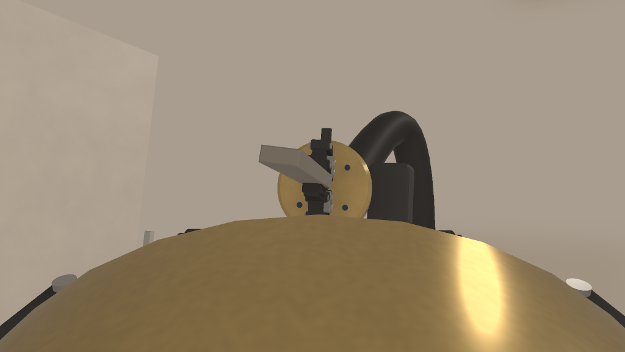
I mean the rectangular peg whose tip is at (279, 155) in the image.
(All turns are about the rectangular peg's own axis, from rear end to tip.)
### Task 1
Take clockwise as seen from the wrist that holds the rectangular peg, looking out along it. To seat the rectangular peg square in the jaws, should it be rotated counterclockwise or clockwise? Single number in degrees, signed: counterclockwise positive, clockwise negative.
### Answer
-5
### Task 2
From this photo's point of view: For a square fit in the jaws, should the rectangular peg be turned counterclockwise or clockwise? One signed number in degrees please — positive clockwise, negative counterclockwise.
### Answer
-5
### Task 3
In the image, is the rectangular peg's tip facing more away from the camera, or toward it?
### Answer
toward
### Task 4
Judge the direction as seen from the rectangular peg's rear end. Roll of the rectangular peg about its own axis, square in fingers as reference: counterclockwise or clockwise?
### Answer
counterclockwise
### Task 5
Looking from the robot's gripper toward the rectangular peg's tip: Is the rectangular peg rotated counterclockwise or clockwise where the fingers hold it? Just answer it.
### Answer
counterclockwise
